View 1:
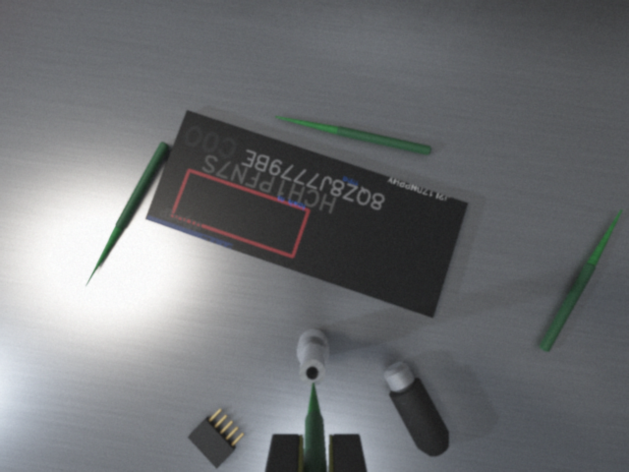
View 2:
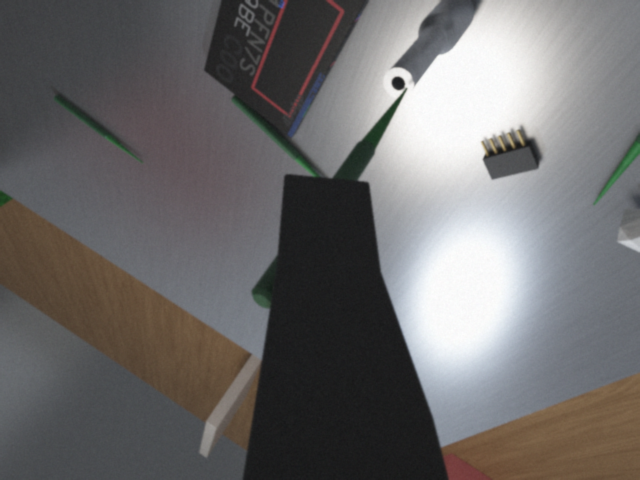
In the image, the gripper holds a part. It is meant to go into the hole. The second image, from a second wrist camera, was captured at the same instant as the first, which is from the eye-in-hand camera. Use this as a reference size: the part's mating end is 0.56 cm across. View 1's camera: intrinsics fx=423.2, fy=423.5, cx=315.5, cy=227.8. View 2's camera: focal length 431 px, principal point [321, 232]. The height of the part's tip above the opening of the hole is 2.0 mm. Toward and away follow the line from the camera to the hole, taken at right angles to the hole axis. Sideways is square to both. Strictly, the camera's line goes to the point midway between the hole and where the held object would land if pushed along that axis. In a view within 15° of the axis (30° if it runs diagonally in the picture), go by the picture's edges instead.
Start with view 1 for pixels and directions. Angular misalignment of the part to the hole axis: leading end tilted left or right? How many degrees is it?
left, 1°
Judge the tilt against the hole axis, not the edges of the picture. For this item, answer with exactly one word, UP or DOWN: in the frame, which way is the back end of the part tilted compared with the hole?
DOWN
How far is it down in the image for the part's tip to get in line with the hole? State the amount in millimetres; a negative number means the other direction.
-4
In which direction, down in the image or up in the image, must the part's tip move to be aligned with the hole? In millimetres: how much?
up, 4 mm
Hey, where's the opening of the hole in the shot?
[312, 373]
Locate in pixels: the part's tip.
[313, 383]
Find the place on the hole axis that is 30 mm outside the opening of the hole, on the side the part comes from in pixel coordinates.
[311, 391]
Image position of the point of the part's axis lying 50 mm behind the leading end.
[314, 427]
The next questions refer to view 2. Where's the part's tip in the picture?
[406, 88]
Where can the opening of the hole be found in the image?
[398, 83]
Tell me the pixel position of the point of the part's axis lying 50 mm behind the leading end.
[358, 160]
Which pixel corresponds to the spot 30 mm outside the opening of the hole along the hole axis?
[367, 121]
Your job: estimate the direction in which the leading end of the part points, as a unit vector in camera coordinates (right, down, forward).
[0.42, -0.65, 0.64]
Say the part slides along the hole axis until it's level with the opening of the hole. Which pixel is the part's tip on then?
[408, 86]
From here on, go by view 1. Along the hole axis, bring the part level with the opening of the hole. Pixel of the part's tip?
[313, 382]
